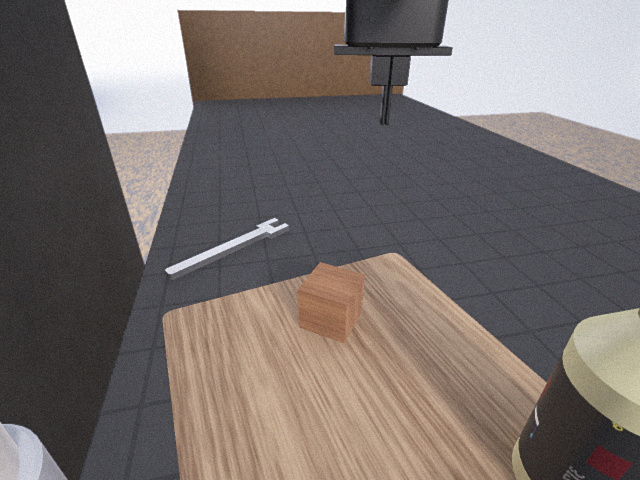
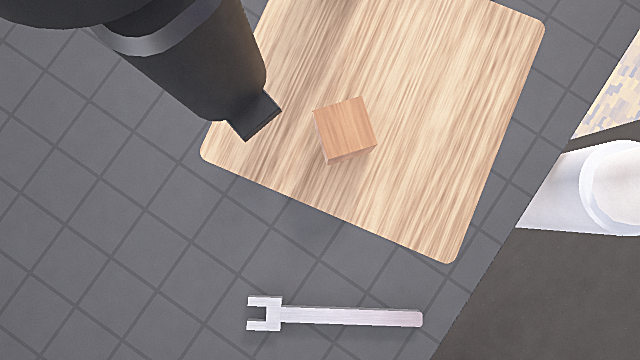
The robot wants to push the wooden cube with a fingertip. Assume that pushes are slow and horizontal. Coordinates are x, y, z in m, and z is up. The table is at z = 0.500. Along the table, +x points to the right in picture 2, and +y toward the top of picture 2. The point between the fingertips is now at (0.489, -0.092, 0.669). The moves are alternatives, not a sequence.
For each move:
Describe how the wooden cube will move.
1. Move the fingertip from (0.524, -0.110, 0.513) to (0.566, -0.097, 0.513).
It slides, and turns counterclockwise by about 35° (seen from above).
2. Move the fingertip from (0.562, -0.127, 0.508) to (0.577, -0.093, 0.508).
It slides, and turns counterclockwise by about 25° (seen from above).
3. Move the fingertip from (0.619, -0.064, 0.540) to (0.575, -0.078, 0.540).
It slides along with almost no turn.
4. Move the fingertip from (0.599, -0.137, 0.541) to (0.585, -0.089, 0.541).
It slides, and turns counterclockwise by about 15° (seen from above).
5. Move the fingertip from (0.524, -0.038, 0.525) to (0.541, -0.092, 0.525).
It slides, and turns counterclockwise by about 35° (seen from above).
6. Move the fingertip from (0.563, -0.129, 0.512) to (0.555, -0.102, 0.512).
It slides, and turns clockwise by about 20° (seen from above).
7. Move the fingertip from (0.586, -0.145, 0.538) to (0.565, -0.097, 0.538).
It slides along with almost no turn.
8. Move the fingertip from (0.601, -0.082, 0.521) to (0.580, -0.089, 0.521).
It slides, and turns clockwise by about 10° (seen from above).
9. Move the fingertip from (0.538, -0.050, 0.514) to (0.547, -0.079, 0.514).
It slides, and turns counterclockwise by about 30° (seen from above).
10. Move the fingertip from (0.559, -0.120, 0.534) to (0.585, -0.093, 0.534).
It slides, and turns counterclockwise by about 20° (seen from above).
